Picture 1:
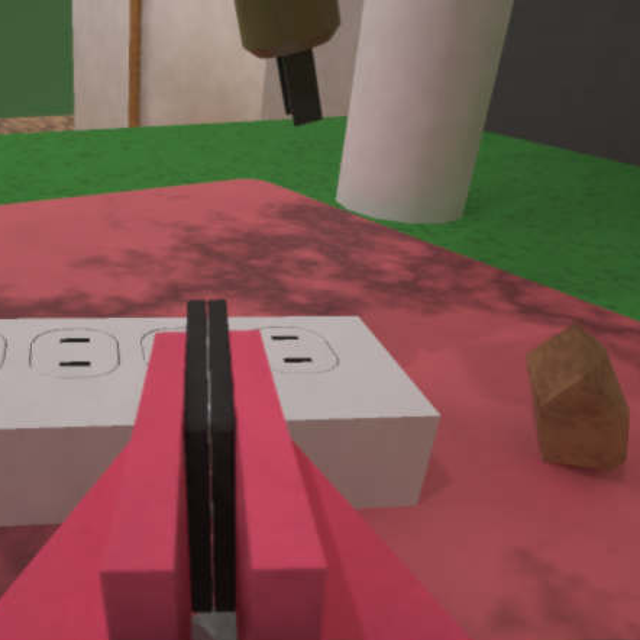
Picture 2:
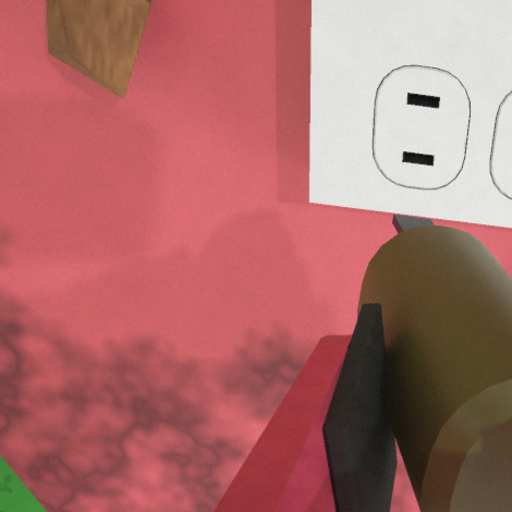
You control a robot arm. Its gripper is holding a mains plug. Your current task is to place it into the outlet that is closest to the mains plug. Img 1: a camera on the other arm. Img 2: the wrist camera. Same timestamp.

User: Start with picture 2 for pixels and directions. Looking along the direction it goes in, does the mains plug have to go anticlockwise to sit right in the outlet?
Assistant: Yes
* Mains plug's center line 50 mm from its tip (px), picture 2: (495, 426)
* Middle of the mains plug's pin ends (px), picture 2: (403, 256)
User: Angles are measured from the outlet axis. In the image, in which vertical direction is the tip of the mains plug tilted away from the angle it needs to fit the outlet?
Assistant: Up
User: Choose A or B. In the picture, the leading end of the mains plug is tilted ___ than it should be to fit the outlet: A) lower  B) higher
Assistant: B
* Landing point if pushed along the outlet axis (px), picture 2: (423, 171)
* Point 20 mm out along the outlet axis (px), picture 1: (301, 274)
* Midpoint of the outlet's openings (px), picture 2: (420, 130)
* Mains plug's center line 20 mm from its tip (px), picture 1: (288, 22)
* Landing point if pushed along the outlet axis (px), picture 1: (276, 333)
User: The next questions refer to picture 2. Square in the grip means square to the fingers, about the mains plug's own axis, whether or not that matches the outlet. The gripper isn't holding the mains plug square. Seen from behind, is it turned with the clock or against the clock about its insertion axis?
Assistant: It's turned with the clock.
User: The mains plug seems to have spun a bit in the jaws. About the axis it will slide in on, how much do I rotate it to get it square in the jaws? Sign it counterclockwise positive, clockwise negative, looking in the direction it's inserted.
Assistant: 16°
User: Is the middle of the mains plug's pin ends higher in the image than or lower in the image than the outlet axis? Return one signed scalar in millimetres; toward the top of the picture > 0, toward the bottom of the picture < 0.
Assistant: -9.2
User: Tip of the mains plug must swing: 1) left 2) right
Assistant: 2
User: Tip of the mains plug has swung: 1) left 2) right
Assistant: 1
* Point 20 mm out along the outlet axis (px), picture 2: (414, 151)
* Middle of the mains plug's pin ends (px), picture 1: (303, 117)
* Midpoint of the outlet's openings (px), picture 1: (291, 348)
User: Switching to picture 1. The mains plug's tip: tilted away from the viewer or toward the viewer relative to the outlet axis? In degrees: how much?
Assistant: Away, 5°
